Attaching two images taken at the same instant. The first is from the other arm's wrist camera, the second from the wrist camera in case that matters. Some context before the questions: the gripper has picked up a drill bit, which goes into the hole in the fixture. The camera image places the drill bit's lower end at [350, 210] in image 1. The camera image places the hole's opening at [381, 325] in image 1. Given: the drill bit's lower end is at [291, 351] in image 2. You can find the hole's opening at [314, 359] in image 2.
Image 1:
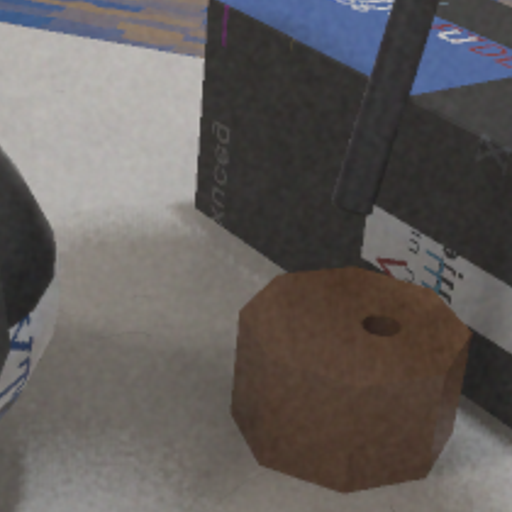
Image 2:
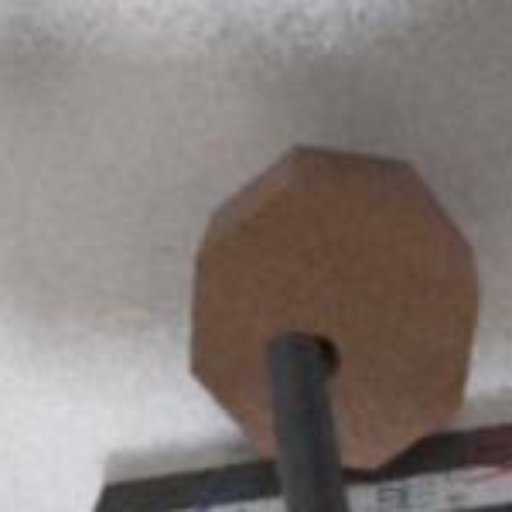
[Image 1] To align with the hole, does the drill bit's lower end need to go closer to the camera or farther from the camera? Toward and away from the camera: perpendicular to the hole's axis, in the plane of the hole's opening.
farther
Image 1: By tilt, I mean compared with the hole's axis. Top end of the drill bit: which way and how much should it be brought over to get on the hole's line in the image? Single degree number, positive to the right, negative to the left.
-10°
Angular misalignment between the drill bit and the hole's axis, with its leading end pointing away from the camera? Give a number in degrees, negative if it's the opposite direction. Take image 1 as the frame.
-18
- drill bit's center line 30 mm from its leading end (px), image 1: [403, 43]
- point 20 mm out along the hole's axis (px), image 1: [395, 231]
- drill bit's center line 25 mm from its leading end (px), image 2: [313, 487]
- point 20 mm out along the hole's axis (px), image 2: [307, 413]
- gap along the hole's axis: 26 mm
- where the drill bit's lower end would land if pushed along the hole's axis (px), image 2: [302, 284]
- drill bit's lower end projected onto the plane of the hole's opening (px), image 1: [333, 340]
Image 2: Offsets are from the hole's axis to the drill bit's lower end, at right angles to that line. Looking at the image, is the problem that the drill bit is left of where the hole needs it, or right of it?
It's left of it.
